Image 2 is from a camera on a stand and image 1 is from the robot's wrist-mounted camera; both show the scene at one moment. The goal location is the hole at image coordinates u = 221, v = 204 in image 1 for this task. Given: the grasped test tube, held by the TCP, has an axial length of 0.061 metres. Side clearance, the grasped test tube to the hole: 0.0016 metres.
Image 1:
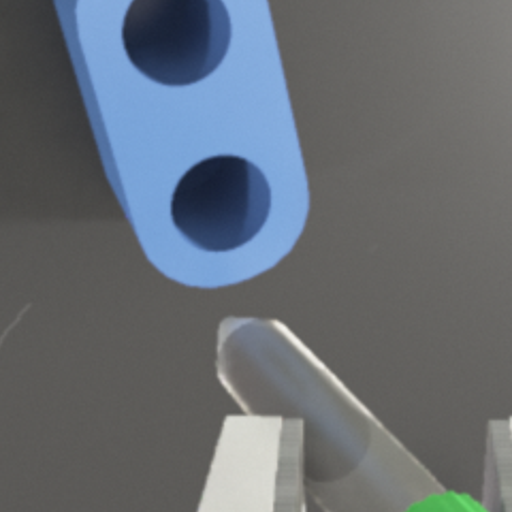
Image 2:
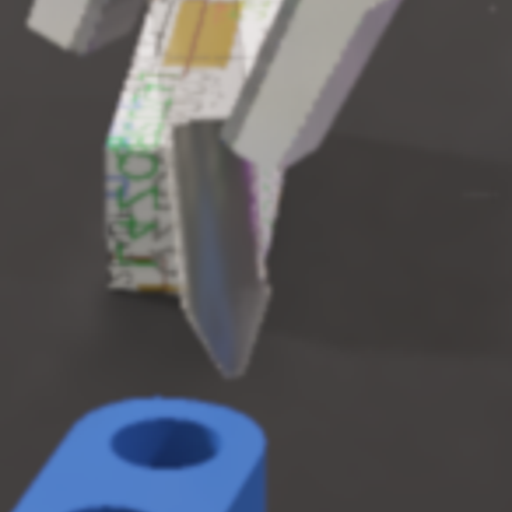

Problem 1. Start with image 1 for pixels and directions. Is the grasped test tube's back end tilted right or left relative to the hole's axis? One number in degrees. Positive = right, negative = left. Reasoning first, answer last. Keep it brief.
Tip at (228,326)
30 mm back along its center line: (319,429)
If it were straight, that would be at (292,433)
The difference has a component of 28.2 px right
At about 8.07 px/mm, that's 28.2 / 8.07 = 3.5 mm
Its back end leans asin(3.5 / 30) = 7° that way, so its tip points left
So: 7

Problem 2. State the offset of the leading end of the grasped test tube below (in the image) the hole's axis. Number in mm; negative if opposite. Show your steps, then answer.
Tip at (228,326), hole at (221,204)
Gap along the axis ≈ 2.3 mm
Pushed straight in, it lands at (224,319)
Its miss has a component of 115.0 px down in the image
Scale that way ≈ 6.41 px/mm
Offset = 115.0 / 6.41 = 17.9 mm
So: 17.9

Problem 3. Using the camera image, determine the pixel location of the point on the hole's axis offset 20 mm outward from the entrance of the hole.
(262,256)

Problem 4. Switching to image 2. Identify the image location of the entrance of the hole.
(166,443)

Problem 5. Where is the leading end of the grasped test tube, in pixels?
(233,373)

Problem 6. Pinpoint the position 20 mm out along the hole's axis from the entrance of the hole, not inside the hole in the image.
(165,301)

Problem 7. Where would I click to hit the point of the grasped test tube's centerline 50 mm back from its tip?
(195,12)

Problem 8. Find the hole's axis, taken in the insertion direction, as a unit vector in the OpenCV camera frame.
[0.02, 0.93, 0.35]

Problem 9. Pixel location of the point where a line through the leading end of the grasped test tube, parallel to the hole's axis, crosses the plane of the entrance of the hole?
(232,388)

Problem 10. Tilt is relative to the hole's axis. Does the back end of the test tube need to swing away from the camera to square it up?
No

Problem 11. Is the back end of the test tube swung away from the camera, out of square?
Yes
